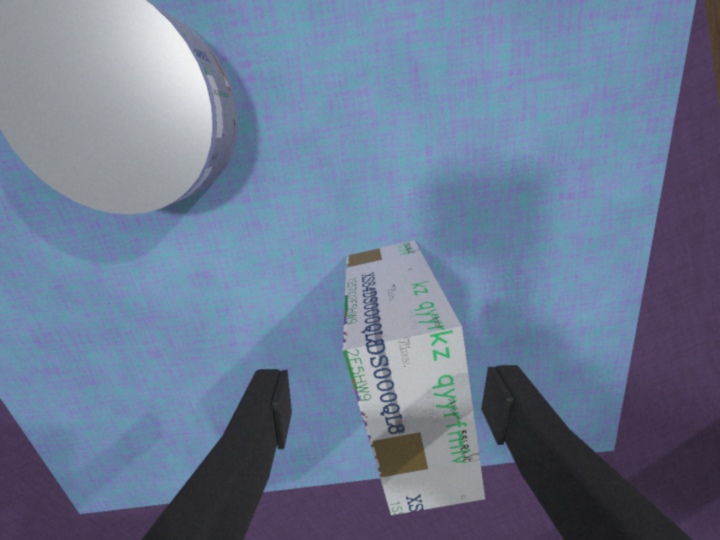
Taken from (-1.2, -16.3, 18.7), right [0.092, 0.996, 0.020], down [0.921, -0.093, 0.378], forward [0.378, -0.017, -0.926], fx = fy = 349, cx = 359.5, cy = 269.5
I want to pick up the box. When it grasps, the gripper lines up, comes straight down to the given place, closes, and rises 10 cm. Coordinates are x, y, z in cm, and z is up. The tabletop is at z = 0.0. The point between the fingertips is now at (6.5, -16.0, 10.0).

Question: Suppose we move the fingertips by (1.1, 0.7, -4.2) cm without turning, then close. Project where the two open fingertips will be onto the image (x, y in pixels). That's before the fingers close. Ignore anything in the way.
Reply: (326, 342) and (466, 340)

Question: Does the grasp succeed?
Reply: Yes

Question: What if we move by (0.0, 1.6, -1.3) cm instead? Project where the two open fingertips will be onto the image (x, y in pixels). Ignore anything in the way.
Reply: (342, 360) and (516, 357)

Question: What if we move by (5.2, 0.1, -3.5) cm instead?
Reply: (324, 426) and (455, 424)

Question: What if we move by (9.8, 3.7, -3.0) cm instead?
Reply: (406, 497) and (528, 494)

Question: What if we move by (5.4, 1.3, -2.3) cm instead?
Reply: (348, 449) and (488, 446)

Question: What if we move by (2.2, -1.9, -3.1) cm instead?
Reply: (266, 384) and (410, 381)

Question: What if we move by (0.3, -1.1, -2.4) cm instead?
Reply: (272, 355) and (432, 353)

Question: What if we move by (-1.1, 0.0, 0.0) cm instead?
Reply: (284, 362) and (485, 358)

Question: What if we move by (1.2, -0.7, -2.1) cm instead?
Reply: (286, 378) and (444, 376)
